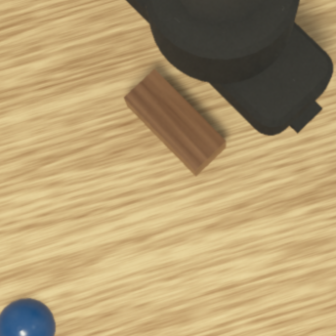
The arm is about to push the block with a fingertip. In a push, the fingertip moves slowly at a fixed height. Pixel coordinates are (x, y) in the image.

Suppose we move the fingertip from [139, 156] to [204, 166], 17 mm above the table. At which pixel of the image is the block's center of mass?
[175, 123]

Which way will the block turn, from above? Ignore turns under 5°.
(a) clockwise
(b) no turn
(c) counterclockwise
c
